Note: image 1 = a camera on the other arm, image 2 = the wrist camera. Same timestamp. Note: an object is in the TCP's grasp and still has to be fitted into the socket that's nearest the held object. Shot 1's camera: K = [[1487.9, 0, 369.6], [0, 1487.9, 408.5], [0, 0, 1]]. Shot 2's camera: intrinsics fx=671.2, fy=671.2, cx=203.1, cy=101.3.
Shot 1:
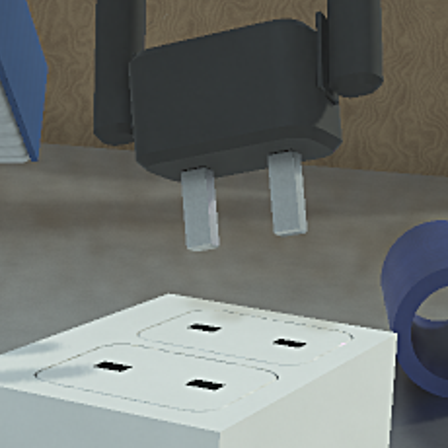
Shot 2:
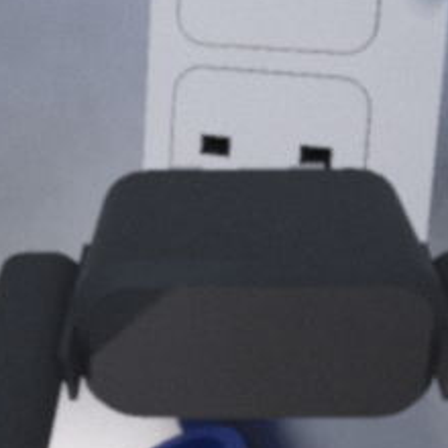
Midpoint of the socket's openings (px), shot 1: [246, 335]
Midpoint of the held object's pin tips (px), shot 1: [246, 241]
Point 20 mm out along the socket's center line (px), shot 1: [250, 249]
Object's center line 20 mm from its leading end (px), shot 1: [239, 154]
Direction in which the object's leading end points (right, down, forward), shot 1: [0.09, 0.99, -0.08]
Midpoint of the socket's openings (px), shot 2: [264, 151]
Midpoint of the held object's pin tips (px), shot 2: [245, 173]
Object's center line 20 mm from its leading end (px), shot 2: [250, 236]
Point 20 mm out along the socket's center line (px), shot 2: [241, 168]
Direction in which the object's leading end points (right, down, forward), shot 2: [0.02, -0.40, 0.92]
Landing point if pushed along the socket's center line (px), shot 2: [269, 153]
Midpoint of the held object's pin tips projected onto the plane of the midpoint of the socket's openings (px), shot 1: [242, 334]
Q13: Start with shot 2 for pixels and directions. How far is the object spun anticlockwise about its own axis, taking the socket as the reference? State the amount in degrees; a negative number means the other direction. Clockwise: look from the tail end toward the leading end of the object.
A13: 2
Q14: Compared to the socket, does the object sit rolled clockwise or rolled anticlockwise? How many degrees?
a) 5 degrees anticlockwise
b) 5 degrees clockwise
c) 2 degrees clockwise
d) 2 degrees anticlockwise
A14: d
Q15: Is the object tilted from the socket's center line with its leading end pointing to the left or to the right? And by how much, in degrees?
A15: 16 degrees left
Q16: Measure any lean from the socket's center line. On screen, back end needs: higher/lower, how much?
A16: Higher, 18°
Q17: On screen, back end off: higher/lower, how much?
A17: Lower, 18°
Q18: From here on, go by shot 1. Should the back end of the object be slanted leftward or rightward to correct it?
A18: It should be slanted rightward.
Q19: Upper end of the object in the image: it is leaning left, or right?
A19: left
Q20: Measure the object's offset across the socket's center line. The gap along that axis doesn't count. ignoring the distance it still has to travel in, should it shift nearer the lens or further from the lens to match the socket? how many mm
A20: nearer the lens, 0.9 mm
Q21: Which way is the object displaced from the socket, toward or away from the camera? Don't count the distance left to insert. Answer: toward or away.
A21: away
